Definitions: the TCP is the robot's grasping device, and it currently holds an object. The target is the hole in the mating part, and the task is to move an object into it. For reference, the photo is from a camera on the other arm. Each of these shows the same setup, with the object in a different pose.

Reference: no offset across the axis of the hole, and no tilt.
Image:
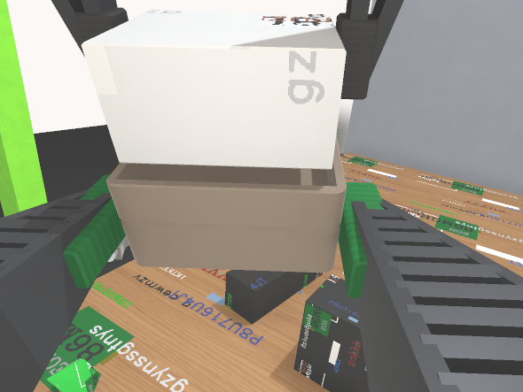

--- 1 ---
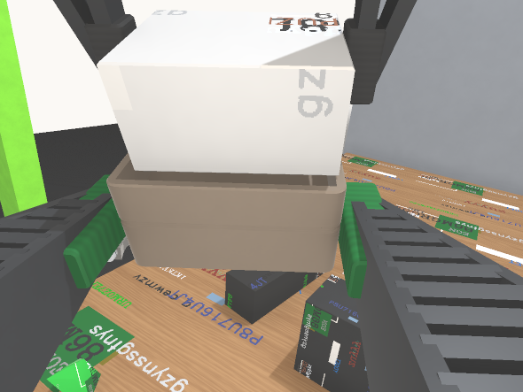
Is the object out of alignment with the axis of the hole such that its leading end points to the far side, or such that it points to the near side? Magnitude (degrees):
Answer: far side, 5 degrees
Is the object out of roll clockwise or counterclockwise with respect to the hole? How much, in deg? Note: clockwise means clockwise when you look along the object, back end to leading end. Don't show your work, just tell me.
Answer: 0 degrees
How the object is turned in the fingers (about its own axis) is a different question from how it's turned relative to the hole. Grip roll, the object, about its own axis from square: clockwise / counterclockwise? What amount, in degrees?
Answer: 0 degrees
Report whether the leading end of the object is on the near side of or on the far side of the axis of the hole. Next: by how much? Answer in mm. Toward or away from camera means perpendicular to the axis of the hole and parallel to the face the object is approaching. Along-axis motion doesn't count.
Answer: far side, 1.3 mm
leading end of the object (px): (245, 132)
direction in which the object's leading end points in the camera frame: [-0.01, 0.72, 0.69]

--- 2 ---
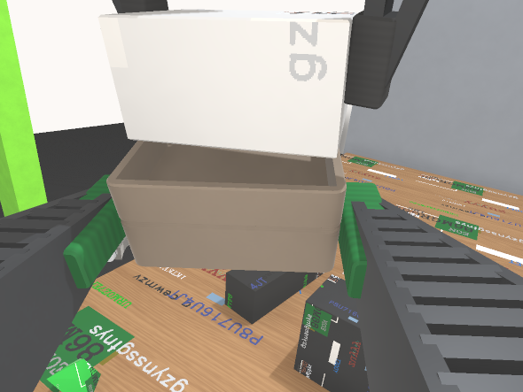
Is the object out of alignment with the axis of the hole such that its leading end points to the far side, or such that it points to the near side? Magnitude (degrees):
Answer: near side, 6 degrees
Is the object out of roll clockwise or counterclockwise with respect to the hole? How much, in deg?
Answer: clockwise, 10 degrees
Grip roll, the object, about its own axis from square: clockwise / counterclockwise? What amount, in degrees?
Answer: counterclockwise, 13 degrees
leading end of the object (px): (251, 123)
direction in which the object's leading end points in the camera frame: [-0.01, 0.84, 0.53]

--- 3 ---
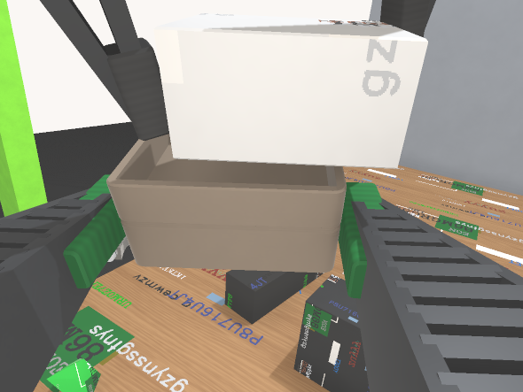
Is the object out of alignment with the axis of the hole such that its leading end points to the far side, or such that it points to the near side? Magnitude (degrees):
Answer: near side, 5 degrees
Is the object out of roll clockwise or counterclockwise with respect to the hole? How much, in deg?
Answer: 0 degrees
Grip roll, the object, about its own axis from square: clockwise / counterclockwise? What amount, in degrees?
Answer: clockwise, 28 degrees
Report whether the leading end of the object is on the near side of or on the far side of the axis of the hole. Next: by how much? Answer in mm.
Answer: near side, 3.4 mm
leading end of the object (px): (286, 133)
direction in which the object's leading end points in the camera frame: [-0.04, 0.83, 0.55]

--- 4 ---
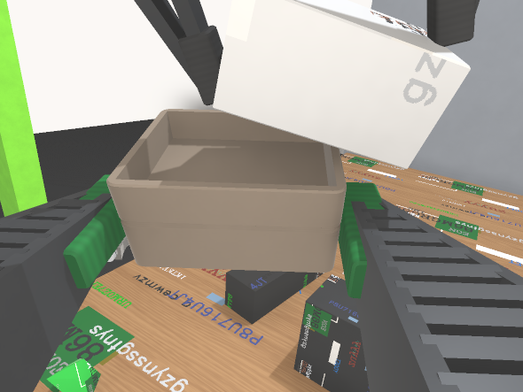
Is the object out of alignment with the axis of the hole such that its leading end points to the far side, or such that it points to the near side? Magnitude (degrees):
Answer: far side, 1 degree
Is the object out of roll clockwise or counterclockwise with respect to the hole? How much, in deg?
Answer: clockwise, 2 degrees
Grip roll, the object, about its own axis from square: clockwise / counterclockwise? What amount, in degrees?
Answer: 0 degrees
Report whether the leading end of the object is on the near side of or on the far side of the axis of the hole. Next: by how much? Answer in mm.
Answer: far side, 5.0 mm
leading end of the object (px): (313, 109)
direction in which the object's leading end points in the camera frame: [-0.29, 0.74, 0.61]

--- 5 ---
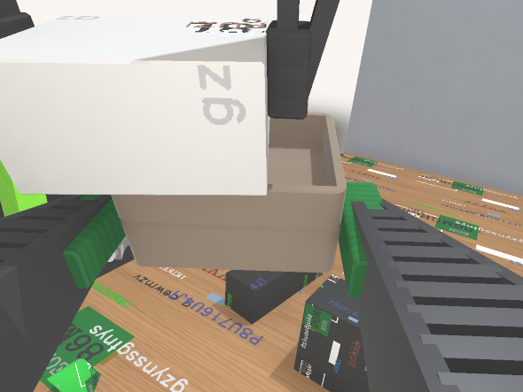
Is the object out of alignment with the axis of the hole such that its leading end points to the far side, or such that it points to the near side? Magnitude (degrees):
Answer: 0 degrees
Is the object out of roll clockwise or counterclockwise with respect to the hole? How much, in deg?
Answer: counterclockwise, 3 degrees
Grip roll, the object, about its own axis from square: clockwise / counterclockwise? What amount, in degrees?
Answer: counterclockwise, 5 degrees
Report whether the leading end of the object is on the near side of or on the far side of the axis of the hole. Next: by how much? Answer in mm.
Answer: near side, 7.1 mm
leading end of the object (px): (168, 150)
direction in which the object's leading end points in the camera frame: [-0.02, 0.78, 0.62]

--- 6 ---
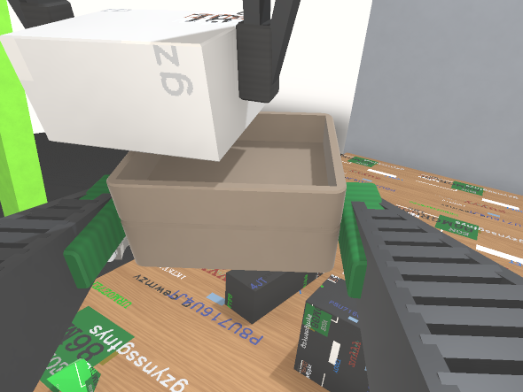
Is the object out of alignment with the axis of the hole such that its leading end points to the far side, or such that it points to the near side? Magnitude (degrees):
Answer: near side, 1 degree
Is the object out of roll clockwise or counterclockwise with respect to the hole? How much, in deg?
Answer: clockwise, 13 degrees
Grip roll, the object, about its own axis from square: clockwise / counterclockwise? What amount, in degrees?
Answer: 0 degrees
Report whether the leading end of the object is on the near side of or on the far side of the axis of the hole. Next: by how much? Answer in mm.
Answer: far side, 11.1 mm
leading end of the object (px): (168, 121)
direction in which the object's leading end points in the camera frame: [0.02, 0.78, 0.62]

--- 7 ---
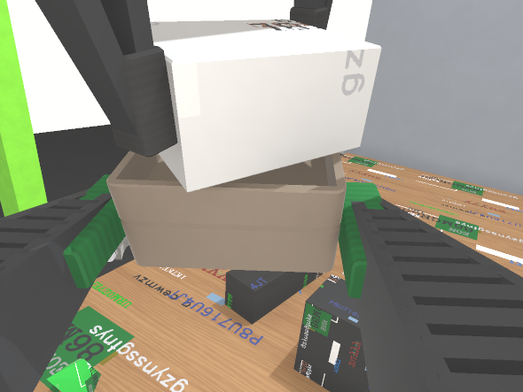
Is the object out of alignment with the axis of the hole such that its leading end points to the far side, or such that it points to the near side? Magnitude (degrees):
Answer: near side, 2 degrees
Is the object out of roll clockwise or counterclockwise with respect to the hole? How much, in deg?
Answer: counterclockwise, 35 degrees
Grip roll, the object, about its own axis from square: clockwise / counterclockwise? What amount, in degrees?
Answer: clockwise, 27 degrees
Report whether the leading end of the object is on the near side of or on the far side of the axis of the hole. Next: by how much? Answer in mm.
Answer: near side, 0.4 mm
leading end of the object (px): (247, 137)
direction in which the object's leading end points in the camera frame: [-0.07, 0.80, 0.60]
